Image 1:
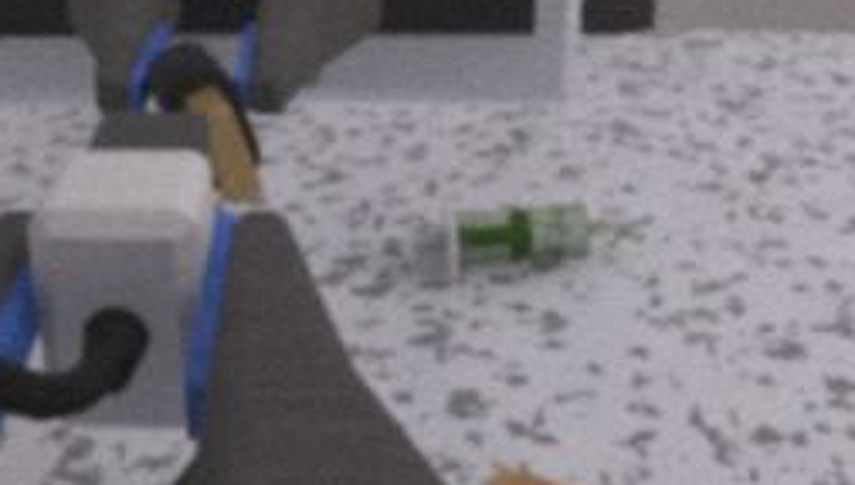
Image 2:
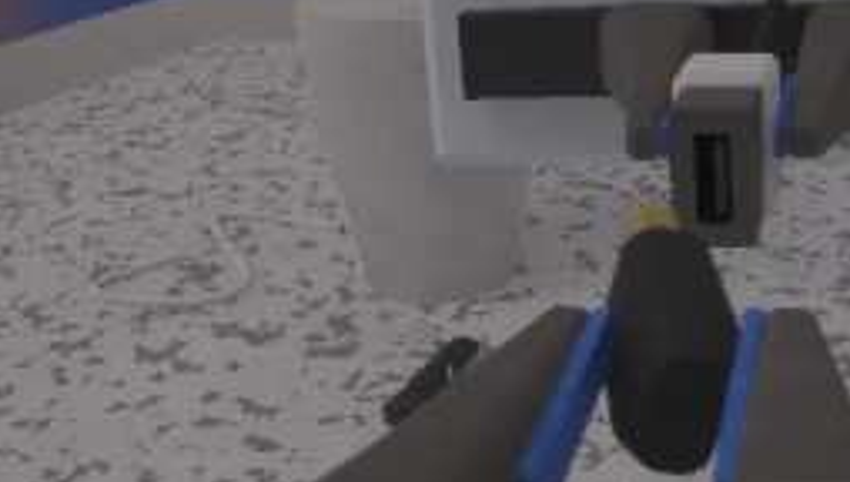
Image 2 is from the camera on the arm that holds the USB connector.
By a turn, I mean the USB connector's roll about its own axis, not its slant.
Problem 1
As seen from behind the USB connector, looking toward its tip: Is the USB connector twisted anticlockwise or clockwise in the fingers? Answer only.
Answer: Clockwise
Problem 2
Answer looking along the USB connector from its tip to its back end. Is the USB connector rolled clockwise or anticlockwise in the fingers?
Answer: Anticlockwise
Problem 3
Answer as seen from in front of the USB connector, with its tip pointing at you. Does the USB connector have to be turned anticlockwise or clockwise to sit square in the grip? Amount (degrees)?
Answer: 20 degrees clockwise
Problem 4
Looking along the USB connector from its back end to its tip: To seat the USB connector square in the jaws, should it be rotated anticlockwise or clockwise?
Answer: Anticlockwise
